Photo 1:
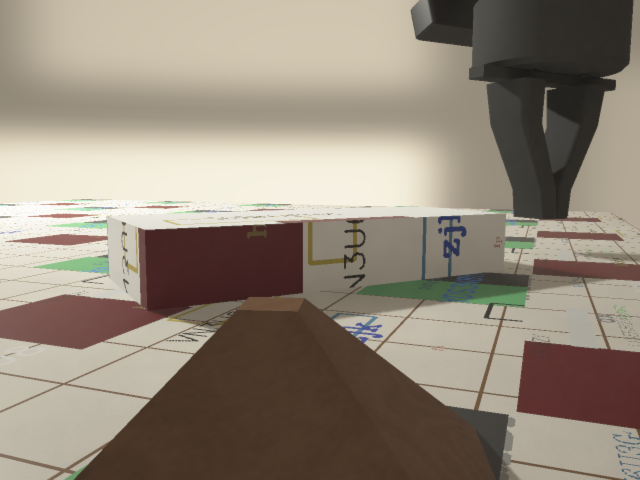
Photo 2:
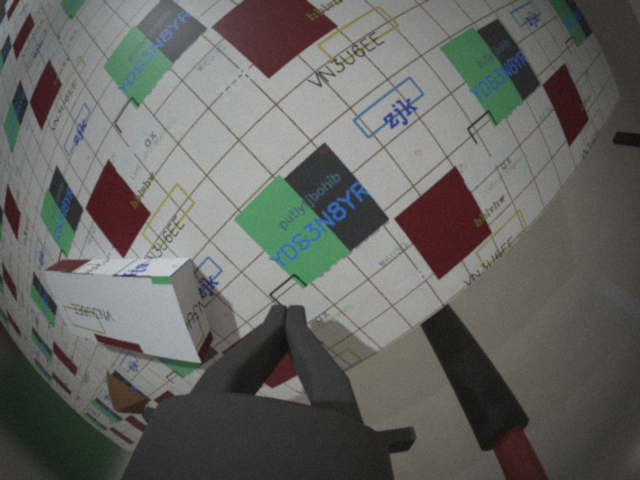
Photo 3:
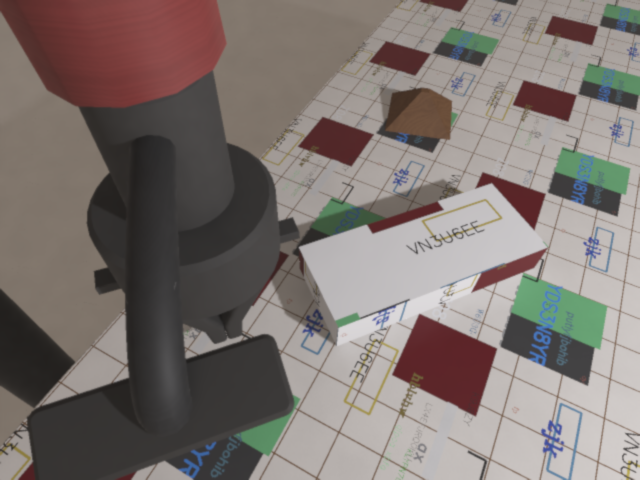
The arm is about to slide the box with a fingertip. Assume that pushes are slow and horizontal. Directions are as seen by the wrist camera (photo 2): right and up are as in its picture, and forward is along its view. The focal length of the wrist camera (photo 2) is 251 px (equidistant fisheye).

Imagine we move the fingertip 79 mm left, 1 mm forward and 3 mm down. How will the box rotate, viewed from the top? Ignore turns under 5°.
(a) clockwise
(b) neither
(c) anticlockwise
b

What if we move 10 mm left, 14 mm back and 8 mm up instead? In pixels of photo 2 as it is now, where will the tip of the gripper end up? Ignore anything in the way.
(265, 314)

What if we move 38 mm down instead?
(291, 379)

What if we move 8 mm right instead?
(302, 322)

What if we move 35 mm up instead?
(287, 259)
